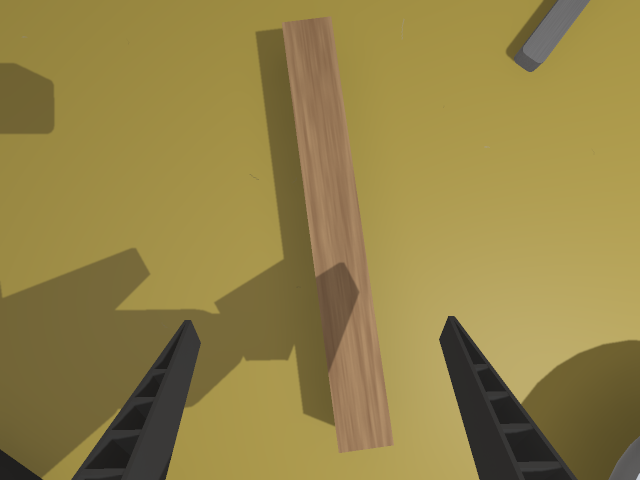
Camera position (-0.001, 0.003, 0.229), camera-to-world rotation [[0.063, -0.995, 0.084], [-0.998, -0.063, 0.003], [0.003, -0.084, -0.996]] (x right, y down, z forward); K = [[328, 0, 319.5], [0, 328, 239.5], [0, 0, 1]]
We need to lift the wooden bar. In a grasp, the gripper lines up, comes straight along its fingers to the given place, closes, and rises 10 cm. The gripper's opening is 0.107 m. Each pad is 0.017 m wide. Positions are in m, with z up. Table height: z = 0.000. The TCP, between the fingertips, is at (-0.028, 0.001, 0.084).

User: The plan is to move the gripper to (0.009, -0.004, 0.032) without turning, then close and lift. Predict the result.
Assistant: It's held firmly, and lifts cleanly.

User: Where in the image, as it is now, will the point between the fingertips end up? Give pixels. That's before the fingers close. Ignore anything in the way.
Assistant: (332, 251)

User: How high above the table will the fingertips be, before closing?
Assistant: 0.032 m

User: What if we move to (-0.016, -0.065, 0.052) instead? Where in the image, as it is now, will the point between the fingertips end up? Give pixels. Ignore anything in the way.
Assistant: (444, 303)

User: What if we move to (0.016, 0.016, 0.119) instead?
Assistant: (282, 214)

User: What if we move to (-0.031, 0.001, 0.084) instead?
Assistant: (319, 337)

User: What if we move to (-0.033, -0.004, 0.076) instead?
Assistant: (331, 337)

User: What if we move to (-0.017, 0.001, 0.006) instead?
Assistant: (320, 291)

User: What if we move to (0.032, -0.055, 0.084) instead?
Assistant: (453, 201)

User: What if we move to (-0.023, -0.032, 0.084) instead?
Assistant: (396, 323)

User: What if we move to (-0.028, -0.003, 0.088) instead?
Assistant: (329, 332)
